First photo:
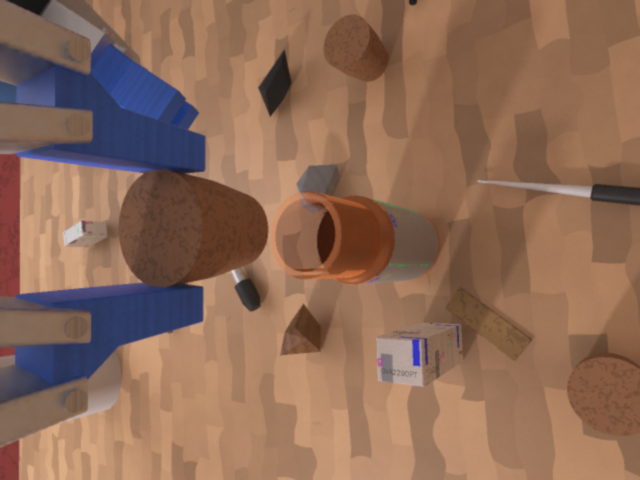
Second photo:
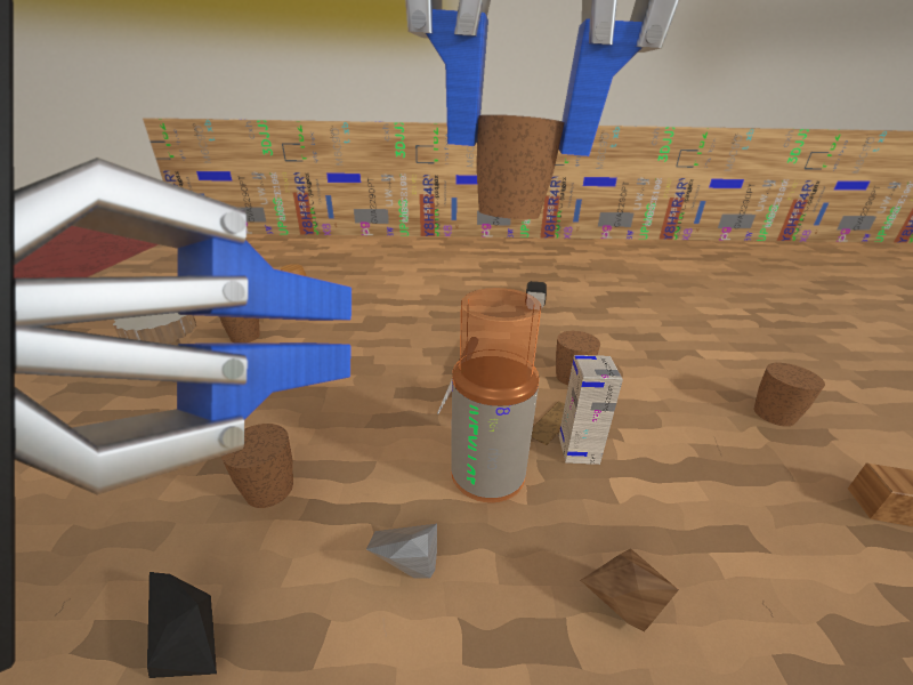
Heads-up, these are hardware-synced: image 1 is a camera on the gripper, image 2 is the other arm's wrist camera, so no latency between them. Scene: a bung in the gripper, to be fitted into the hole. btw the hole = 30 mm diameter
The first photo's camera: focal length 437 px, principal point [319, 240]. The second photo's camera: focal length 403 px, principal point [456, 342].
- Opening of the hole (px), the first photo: [304, 235]
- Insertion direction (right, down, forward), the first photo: [0.55, 0.05, 0.83]
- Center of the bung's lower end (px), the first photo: [238, 229]
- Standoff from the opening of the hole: 38.8 mm
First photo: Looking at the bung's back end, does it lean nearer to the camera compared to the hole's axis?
Yes
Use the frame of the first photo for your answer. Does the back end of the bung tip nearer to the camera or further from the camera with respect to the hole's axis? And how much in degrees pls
Nearer, 5 degrees
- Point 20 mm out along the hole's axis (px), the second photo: [504, 259]
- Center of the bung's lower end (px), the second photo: [508, 214]
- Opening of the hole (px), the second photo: [500, 302]
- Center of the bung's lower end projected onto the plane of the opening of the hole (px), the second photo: [501, 302]
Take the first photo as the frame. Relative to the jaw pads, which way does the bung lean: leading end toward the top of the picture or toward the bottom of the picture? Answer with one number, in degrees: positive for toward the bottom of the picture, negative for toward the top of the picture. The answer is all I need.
0
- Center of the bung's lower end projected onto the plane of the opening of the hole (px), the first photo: [305, 236]
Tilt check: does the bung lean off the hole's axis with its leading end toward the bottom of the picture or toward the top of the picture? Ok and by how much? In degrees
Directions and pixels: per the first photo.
Up, 3 degrees
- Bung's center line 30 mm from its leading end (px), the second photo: [519, 130]
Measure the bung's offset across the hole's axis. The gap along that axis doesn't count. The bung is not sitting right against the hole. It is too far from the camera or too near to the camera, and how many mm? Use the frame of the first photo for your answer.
Too near to the camera, by 0.9 mm.
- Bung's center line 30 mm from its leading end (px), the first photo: [167, 228]
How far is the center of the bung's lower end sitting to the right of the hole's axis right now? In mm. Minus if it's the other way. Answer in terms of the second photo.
+0.4
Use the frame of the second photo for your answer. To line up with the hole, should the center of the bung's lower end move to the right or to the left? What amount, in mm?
Left, 0.4 mm
